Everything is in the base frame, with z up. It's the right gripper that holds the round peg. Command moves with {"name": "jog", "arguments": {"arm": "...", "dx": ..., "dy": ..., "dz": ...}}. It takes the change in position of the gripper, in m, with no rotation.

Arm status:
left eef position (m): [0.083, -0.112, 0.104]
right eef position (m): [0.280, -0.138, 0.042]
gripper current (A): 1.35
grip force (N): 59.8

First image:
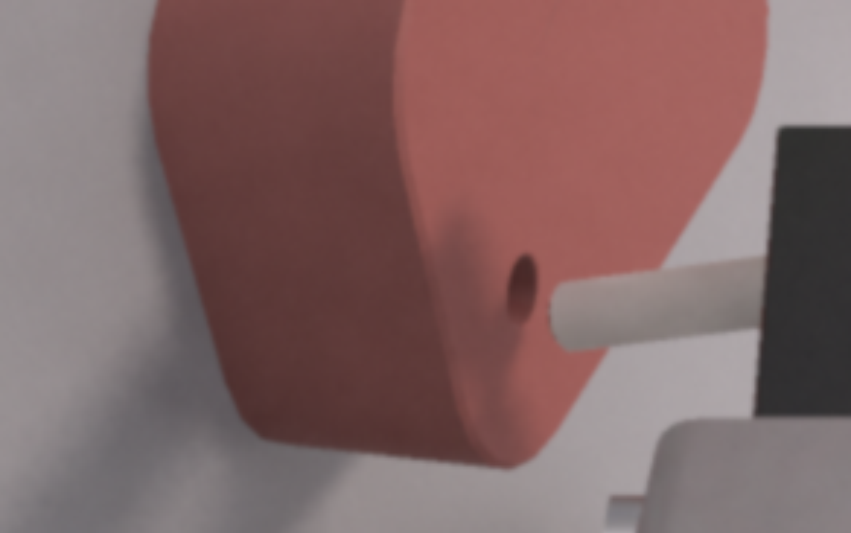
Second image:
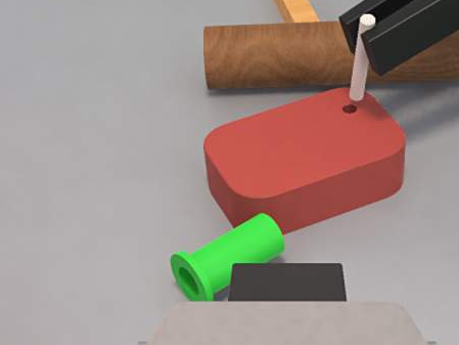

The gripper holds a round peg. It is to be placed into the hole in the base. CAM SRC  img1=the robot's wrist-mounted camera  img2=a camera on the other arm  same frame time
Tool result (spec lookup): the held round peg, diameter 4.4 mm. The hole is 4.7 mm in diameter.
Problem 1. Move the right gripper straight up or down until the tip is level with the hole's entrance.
{"name": "jog", "arguments": {"arm": "right", "dx": 0.000, "dy": 0.000, "dz": -0.004}}

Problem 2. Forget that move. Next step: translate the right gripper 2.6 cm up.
{"name": "jog", "arguments": {"arm": "right", "dx": 0.000, "dy": 0.000, "dz": 0.026}}
